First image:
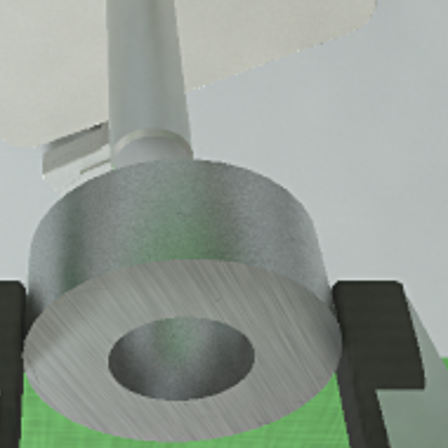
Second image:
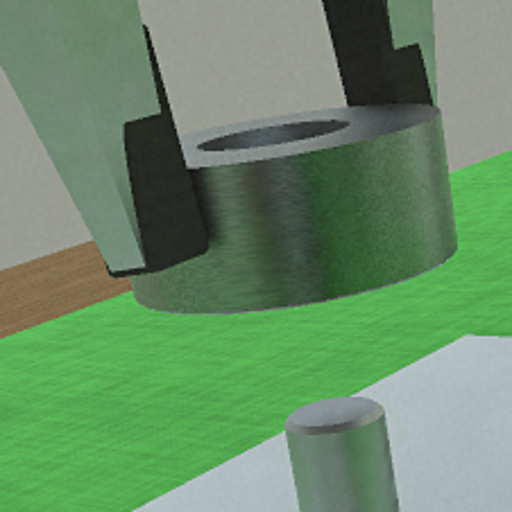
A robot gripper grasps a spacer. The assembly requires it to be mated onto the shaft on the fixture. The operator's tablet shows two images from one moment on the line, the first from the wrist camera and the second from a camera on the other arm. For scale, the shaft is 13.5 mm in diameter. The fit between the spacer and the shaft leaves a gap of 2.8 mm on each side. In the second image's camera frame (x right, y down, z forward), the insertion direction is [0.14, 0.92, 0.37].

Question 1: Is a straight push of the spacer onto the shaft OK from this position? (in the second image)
Yes. It's lined up and straight, so slide it straight on.
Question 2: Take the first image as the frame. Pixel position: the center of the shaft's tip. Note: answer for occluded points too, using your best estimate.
[151, 163]
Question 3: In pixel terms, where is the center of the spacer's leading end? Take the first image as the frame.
[172, 260]
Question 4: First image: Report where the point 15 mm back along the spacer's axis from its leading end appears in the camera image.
[180, 348]
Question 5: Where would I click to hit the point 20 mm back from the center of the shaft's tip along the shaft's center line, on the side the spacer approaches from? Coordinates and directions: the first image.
[158, 260]
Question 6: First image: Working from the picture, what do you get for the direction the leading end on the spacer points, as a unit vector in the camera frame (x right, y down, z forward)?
[0.00, -0.67, 0.74]
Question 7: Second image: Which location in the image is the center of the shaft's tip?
[333, 411]
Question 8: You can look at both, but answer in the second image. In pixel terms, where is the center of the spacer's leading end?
[296, 269]
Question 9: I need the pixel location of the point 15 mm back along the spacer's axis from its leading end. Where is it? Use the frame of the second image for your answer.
[276, 150]
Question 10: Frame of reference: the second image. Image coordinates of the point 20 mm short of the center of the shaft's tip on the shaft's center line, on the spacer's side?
[308, 263]
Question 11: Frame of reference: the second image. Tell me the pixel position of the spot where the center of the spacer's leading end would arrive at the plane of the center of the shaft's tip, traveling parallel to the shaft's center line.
[321, 415]
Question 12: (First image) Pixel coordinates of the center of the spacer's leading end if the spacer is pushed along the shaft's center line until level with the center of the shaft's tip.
[164, 165]
